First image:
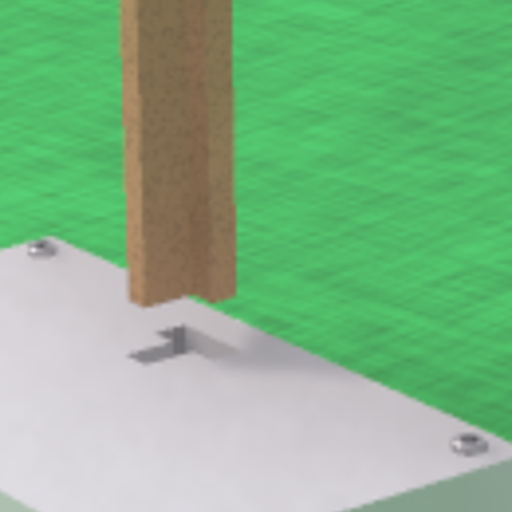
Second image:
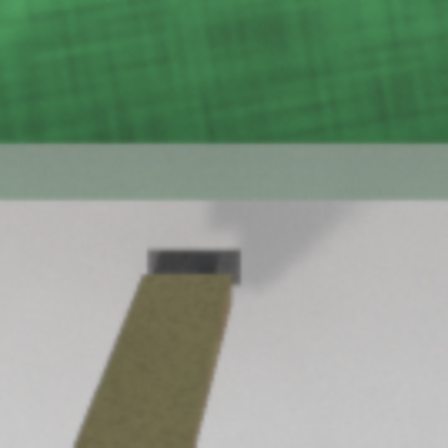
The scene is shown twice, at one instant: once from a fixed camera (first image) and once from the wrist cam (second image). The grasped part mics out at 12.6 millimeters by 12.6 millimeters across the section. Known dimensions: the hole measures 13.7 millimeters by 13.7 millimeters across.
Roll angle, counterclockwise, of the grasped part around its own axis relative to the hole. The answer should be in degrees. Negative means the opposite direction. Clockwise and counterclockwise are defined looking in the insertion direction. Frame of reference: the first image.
0

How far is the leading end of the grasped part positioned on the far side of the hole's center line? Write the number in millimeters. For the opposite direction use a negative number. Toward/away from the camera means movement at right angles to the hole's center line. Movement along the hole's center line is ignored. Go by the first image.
0.0

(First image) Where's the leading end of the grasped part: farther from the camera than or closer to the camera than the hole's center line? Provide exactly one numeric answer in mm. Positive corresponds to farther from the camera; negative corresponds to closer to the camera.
0.0

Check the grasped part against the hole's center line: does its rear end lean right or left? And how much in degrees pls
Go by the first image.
0°
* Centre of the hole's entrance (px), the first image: (174, 348)
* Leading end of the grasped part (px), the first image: (173, 295)
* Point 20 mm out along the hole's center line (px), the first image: (171, 215)
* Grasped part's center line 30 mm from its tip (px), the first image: (168, 91)
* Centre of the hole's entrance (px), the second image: (194, 296)
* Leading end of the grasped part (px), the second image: (187, 319)
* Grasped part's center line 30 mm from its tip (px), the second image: (156, 418)
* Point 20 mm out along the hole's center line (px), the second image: (176, 354)
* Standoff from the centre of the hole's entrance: 8.1 mm
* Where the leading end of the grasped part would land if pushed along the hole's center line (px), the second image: (194, 296)
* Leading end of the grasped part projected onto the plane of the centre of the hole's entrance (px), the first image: (174, 349)
